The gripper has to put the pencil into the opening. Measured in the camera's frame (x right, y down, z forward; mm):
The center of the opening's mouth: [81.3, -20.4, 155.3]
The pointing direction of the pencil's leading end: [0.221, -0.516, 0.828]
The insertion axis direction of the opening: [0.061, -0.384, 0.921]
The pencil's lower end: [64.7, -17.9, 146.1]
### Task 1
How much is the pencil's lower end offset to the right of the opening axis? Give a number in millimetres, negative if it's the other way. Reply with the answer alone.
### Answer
-15.9

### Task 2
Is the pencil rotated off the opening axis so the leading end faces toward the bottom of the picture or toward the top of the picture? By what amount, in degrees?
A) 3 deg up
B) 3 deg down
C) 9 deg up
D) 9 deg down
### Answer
C

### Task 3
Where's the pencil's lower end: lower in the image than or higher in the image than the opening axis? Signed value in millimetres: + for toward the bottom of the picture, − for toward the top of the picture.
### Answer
-1.2

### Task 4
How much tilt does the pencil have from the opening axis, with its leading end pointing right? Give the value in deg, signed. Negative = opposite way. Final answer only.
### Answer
+9
